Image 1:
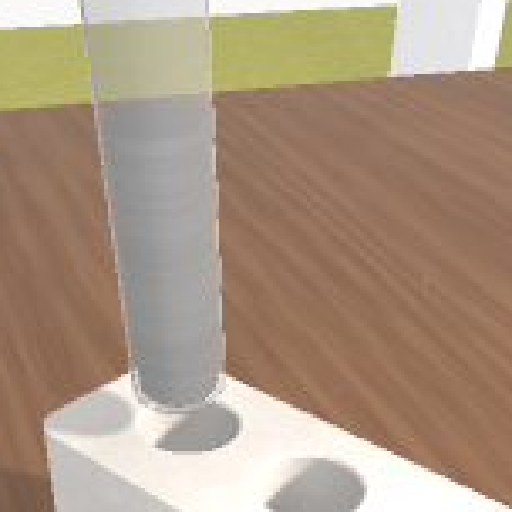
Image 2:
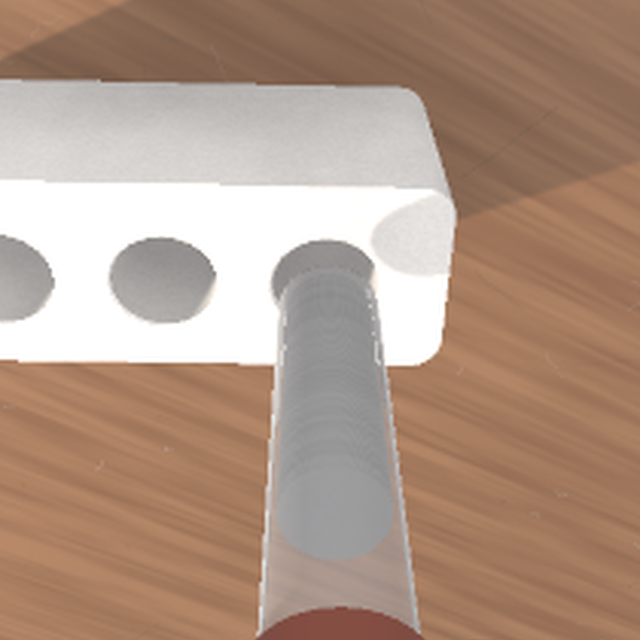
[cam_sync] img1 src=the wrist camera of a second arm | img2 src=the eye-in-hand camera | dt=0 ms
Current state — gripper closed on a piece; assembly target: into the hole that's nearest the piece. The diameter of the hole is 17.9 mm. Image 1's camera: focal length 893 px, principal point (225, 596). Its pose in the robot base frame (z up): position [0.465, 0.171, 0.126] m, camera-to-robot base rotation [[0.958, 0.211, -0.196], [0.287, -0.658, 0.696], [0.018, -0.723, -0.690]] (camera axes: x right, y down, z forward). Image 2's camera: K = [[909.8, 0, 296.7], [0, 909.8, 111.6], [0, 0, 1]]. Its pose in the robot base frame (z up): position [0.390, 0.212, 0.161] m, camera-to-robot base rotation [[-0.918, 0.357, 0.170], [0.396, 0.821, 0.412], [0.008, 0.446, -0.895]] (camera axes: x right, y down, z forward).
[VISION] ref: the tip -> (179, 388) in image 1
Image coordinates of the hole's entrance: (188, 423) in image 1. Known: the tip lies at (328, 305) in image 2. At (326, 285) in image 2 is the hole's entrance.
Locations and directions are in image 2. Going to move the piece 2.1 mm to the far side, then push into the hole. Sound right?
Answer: Not yet. Tilt the piece's back end 6.6 deg to the far side, pivoting on its tip. Then make that move, and push it straight in.
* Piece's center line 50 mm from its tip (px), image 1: (150, 68)
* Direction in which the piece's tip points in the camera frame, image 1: [0.04, 0.65, 0.76]
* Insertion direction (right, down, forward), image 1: [-0.02, 0.72, 0.69]
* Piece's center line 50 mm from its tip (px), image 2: (336, 558)
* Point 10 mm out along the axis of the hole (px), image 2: (328, 324)
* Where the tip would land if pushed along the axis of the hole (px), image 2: (326, 275)
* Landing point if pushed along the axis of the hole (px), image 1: (180, 427)
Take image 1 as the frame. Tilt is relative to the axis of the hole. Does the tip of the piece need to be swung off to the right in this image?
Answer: No.
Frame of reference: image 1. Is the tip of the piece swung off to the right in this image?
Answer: Yes.
